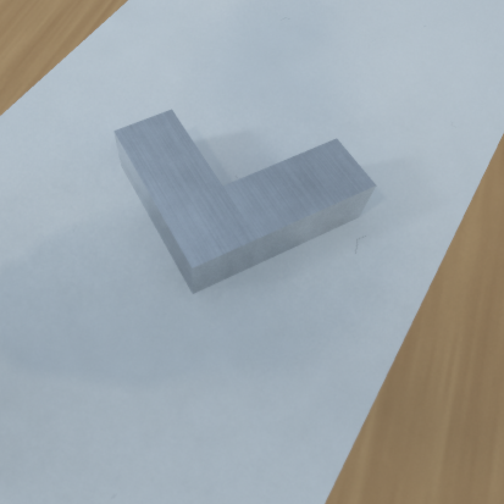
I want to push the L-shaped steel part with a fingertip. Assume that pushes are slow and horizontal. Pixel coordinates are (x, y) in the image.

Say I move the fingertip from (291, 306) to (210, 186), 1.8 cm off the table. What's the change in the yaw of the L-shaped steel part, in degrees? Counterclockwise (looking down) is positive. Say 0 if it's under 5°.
-28
